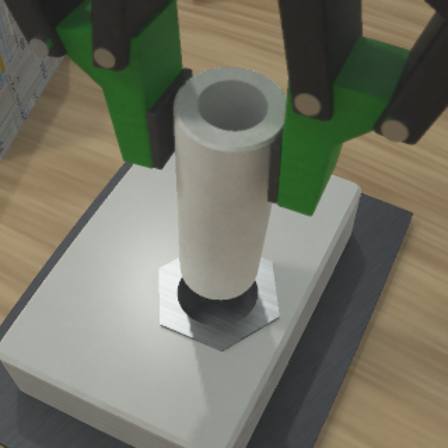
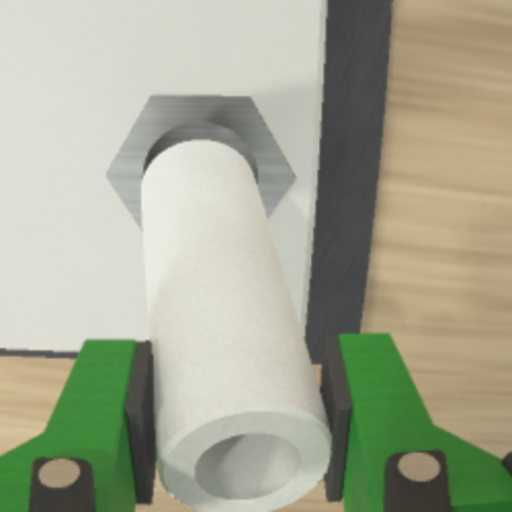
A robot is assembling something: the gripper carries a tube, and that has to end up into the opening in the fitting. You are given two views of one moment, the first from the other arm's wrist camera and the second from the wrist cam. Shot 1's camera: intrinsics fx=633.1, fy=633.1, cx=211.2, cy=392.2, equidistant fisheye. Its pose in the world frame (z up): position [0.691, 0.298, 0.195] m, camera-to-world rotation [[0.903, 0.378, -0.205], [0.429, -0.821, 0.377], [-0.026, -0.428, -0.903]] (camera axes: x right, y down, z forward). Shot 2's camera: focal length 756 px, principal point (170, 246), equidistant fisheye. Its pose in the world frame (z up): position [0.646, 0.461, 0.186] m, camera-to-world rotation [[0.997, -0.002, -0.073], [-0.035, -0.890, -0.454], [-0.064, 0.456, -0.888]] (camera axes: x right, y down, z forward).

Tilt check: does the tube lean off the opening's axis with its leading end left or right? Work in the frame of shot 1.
Left

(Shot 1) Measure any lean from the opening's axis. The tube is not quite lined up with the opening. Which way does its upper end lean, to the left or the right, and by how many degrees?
To the right, 3°

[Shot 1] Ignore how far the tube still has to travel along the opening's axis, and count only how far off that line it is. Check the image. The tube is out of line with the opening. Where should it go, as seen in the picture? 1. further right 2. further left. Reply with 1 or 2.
2

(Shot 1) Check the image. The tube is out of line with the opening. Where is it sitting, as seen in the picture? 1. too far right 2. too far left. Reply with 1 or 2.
1

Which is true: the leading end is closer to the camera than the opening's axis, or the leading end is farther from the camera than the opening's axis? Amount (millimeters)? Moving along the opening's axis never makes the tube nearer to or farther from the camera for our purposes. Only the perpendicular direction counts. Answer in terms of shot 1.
Farther, 1.6 mm

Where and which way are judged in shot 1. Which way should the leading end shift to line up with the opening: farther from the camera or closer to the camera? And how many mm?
Closer, 1.6 mm

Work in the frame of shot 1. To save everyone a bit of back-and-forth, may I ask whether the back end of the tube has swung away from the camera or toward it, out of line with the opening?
Toward

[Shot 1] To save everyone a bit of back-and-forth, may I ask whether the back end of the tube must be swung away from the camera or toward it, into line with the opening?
Away

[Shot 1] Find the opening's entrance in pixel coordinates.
(217, 291)

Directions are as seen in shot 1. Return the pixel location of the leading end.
(219, 264)

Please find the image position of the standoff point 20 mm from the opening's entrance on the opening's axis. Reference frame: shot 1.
(216, 252)

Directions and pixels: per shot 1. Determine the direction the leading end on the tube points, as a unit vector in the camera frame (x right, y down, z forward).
[-0.03, 0.27, 0.96]

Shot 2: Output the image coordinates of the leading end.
(198, 191)

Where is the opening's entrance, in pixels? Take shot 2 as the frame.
(200, 177)

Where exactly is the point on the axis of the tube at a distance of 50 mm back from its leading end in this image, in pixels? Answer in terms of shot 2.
(228, 358)

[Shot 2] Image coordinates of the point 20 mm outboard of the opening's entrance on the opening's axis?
(197, 215)

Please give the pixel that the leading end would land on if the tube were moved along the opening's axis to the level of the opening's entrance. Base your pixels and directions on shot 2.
(200, 169)

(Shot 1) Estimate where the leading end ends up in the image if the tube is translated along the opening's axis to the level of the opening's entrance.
(219, 287)
